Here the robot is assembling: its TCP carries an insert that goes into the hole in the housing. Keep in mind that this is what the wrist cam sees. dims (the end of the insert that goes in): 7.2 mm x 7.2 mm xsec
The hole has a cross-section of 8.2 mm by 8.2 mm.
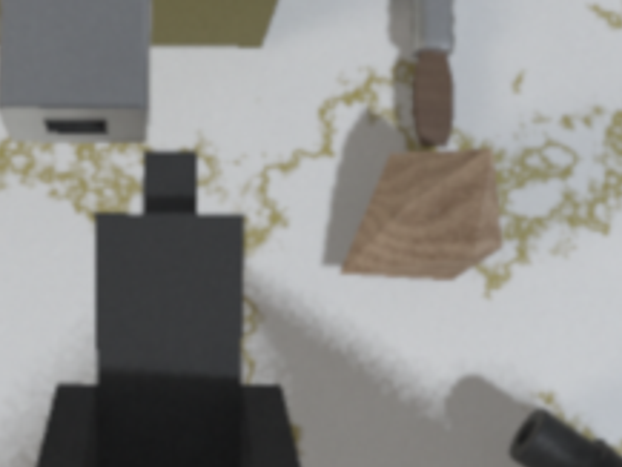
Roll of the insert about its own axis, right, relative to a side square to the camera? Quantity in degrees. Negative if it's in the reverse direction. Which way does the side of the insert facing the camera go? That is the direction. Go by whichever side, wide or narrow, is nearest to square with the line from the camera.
0
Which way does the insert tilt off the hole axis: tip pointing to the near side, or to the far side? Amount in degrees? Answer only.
0°
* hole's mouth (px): (76, 126)
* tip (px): (169, 156)
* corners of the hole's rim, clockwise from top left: (42, 118), (106, 119), (108, 134), (47, 133)
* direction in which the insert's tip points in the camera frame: [0.01, -0.97, 0.26]
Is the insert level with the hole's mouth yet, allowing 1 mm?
no
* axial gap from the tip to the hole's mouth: 2.8 mm
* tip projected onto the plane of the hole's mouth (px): (170, 136)
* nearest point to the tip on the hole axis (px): (75, 147)
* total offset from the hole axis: 13.4 mm
